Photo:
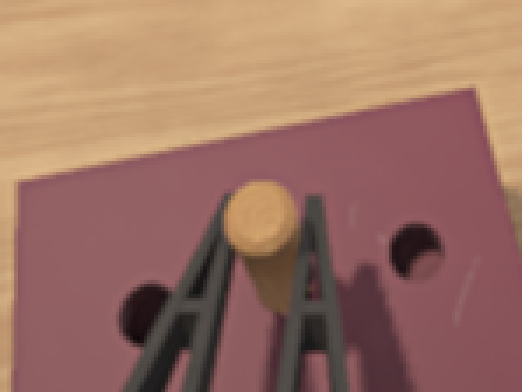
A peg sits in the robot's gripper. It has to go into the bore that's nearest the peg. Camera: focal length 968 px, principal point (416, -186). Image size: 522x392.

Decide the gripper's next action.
It's lined up and straight, so guide it straight in.
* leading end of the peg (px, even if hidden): (285, 283)
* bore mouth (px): (285, 282)
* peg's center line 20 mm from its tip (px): (274, 254)
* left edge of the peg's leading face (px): (265, 283)
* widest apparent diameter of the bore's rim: 64 px
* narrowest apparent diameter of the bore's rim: 57 px
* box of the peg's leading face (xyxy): [265, 262, 305, 305]
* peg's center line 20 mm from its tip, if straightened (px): (274, 254)
